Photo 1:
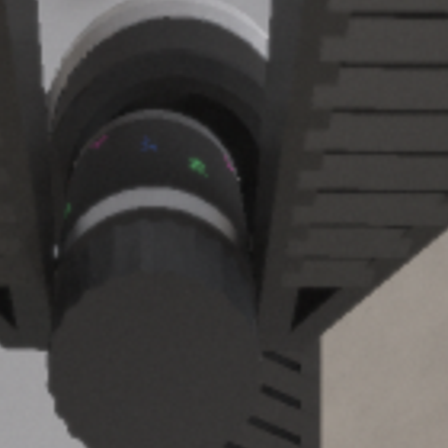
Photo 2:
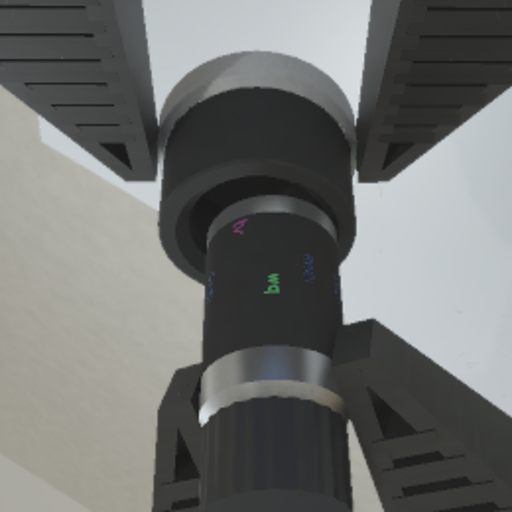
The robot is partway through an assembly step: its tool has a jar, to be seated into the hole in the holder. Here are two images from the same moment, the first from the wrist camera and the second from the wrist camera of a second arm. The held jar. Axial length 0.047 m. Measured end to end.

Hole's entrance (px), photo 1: [175, 195]
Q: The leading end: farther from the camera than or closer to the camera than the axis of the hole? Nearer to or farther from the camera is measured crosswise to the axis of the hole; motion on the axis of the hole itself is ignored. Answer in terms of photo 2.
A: Closer
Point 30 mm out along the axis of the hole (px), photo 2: [257, 402]
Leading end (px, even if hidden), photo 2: [271, 232]
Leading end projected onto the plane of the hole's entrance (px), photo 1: [154, 195]
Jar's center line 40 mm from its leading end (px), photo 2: [275, 466]
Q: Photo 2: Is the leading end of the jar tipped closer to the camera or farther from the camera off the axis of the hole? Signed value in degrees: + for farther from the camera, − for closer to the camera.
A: 0
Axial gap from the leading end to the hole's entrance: 0 mm
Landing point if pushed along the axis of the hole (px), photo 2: [271, 232]
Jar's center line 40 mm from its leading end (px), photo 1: [154, 342]
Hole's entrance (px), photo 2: [257, 236]
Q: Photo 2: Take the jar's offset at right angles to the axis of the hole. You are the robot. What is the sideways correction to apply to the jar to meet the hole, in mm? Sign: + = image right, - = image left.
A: -2 mm
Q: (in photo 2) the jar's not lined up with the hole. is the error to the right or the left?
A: to the right
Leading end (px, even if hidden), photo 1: [154, 196]
